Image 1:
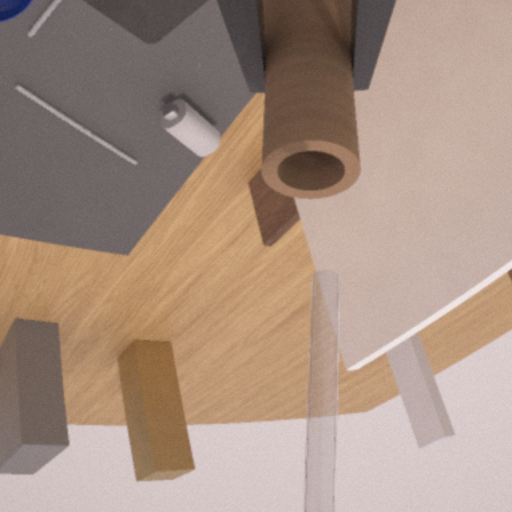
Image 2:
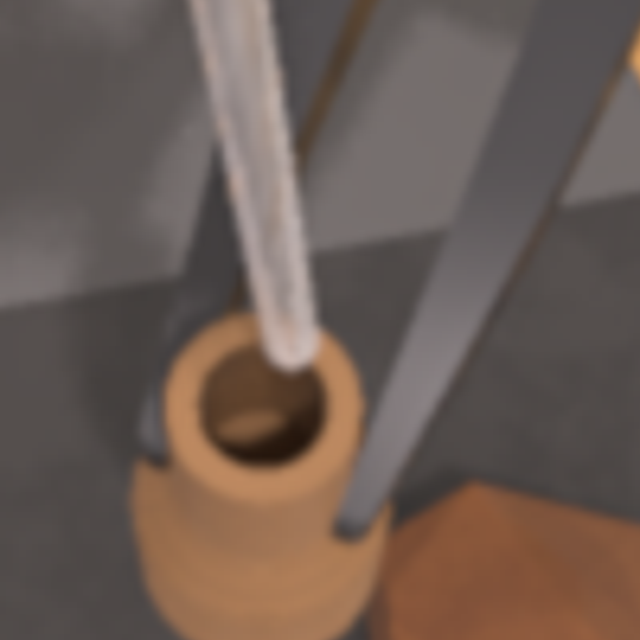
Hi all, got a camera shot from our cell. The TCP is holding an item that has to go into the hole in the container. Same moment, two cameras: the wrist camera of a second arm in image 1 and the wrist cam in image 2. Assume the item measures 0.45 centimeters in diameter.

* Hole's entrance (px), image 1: (311, 171)
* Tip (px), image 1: (325, 275)
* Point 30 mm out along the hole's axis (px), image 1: (315, 322)
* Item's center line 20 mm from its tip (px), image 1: (322, 393)
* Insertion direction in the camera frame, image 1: [-0.03, -0.76, 0.65]
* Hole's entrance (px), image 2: (263, 406)
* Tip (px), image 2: (291, 342)
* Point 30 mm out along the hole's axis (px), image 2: (265, 325)
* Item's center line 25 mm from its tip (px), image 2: (277, 263)
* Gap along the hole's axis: 22 mm
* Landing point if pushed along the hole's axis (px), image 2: (288, 400)
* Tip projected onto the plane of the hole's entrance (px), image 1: (321, 167)
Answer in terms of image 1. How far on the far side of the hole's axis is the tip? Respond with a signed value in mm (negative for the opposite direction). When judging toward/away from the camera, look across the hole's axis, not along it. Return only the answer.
-1
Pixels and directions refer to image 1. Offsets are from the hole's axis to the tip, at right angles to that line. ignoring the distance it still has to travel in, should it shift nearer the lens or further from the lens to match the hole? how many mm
further from the lens, 1 mm
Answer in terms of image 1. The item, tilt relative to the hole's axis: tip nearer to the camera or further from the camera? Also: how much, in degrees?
1° nearer
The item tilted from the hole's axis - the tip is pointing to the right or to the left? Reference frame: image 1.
Right
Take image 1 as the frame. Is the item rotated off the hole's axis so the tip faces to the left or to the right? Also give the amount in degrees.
3° right
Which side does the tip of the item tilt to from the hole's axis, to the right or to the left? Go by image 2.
Right
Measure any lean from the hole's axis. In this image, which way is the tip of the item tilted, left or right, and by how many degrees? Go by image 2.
Right, 3 degrees
